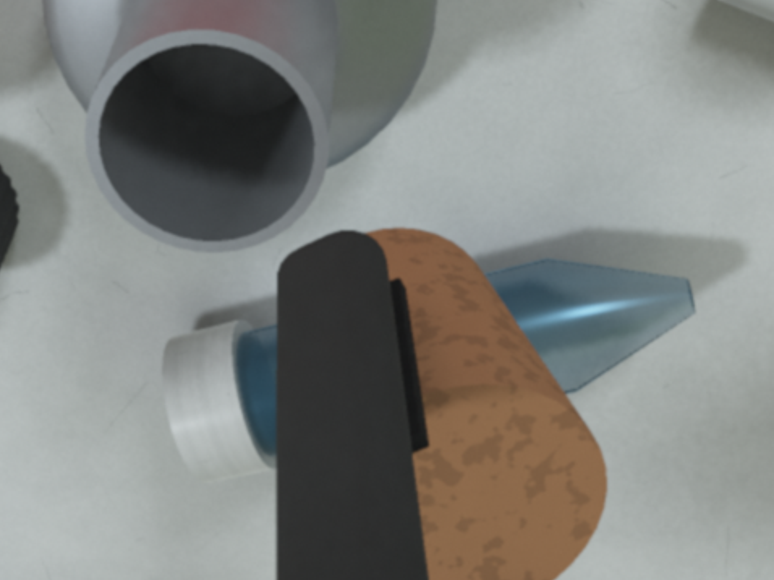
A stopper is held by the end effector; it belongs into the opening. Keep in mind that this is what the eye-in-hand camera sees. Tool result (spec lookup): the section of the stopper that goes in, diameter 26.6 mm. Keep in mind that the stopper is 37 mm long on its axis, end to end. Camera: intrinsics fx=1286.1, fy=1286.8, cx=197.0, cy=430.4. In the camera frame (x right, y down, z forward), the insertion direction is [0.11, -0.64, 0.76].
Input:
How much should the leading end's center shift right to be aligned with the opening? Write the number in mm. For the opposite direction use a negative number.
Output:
-24.3

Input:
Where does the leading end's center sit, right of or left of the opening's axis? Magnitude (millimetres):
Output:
Right, 24.3 mm

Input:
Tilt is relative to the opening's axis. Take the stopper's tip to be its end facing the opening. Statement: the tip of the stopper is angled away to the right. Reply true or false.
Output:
false

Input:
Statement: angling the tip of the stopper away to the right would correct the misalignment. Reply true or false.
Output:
true

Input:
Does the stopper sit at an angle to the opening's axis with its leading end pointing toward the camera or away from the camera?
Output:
Away

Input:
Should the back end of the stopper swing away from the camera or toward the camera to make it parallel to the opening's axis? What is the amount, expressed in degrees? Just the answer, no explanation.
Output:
Away, 7°

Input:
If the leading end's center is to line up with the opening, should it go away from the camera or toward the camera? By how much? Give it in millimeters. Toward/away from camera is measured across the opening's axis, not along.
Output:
Toward, 10.8 mm

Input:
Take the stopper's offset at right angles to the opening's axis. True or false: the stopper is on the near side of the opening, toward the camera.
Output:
False

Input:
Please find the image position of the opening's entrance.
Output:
(205, 147)

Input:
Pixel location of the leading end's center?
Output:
(386, 324)

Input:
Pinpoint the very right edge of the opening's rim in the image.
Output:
(313, 157)

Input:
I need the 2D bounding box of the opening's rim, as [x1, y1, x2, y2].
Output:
[99, 43, 314, 241]

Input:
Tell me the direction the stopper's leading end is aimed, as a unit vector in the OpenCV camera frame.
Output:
[-0.07, -0.55, 0.83]

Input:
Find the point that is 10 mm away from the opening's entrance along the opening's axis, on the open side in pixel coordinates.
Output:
(196, 187)

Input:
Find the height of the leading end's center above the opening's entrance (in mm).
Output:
19.2 mm

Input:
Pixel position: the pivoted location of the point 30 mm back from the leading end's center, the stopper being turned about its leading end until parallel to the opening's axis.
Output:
(386, 496)
